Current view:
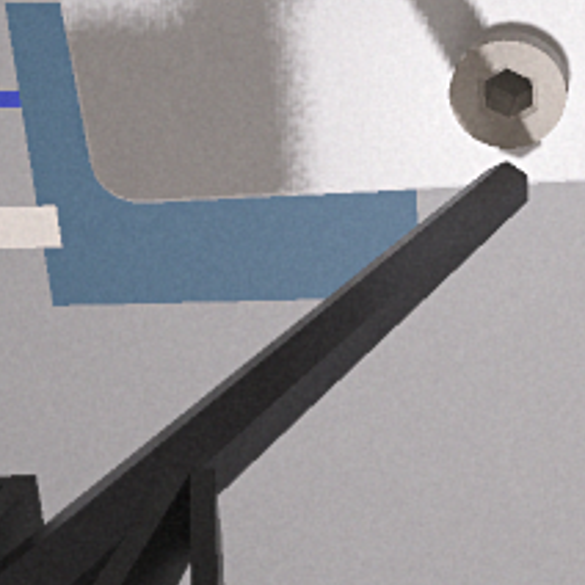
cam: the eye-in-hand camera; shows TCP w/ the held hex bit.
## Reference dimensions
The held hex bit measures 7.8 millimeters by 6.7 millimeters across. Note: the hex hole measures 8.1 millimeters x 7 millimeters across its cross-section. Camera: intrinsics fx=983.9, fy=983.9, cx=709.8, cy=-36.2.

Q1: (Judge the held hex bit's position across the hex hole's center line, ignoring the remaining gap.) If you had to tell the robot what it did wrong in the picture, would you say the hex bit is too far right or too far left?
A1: I'd say it's too far right.
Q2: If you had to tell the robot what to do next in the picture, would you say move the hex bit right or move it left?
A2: I'd say move it left.
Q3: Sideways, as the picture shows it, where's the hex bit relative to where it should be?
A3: Too far right
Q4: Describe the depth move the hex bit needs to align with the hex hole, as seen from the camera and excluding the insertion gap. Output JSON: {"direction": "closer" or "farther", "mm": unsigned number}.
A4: {"direction": "closer", "mm": 11.7}
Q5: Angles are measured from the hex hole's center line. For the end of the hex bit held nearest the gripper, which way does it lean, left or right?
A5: left
